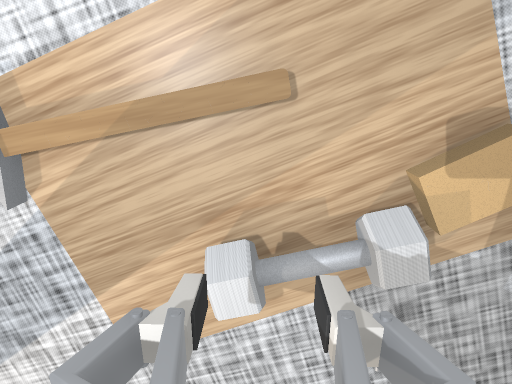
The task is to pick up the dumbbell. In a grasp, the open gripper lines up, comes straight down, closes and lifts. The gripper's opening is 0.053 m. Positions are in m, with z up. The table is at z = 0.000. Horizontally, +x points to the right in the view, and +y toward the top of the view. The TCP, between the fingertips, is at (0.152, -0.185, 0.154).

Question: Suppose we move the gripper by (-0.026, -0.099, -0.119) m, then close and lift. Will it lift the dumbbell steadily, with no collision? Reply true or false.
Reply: false

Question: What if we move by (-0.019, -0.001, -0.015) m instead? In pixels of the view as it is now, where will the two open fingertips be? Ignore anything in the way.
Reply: (176, 275) and (274, 276)

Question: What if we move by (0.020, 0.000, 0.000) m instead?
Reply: (247, 290) and (355, 292)

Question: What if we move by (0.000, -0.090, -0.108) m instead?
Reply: (231, 304) and (290, 305)

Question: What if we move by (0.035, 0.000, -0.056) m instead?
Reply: (274, 239) and (354, 240)

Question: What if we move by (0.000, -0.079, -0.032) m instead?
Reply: (220, 362) and (300, 364)

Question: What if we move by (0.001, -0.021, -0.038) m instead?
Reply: (220, 283) and (305, 284)

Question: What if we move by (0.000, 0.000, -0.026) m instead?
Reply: (214, 263) and (307, 264)

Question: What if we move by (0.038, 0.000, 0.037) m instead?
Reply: (291, 348) and (430, 350)
